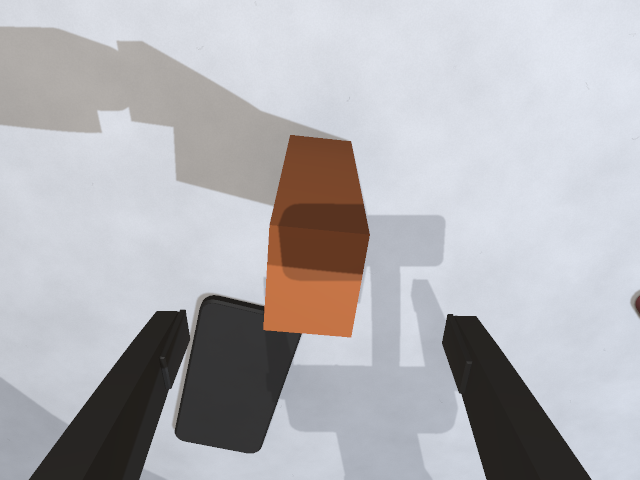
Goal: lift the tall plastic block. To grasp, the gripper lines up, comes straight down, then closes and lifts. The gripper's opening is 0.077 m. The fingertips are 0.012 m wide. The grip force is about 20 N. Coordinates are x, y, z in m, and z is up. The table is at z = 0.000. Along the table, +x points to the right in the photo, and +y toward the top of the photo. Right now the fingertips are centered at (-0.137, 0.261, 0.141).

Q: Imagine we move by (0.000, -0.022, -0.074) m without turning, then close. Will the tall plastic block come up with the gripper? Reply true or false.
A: true
